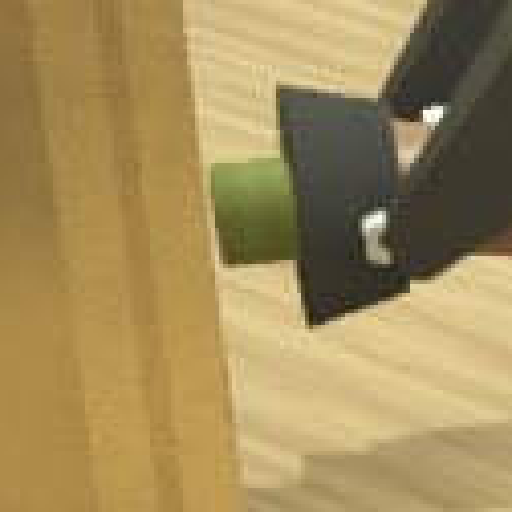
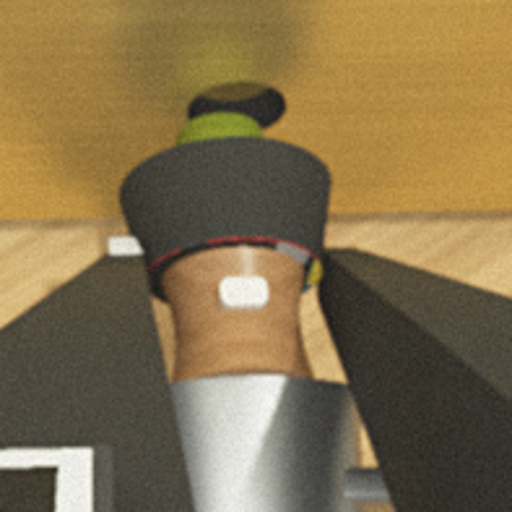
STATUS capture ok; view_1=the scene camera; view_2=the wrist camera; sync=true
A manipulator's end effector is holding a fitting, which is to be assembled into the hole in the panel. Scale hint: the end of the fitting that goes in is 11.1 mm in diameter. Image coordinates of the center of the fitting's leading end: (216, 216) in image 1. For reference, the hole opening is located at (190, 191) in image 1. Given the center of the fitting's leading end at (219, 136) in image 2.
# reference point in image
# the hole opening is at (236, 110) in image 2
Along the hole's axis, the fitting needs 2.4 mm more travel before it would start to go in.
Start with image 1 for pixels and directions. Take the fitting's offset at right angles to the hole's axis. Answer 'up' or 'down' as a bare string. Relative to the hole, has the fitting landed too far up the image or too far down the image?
down
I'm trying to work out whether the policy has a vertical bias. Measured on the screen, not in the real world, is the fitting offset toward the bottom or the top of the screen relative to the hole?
Bottom
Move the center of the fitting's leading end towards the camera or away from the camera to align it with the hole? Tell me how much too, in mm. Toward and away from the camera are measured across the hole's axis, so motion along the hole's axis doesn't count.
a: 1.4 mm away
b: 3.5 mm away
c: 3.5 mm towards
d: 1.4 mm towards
a
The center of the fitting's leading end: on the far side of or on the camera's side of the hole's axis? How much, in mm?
Camera's side, 1.4 mm
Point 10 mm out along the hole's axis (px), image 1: (282, 182)
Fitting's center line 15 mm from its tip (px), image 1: (354, 201)
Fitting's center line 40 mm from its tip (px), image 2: (249, 455)
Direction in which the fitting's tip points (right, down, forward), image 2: [-0.02, -0.85, 0.53]
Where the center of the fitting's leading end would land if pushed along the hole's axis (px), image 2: (217, 120)
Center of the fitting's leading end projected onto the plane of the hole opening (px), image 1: (194, 218)
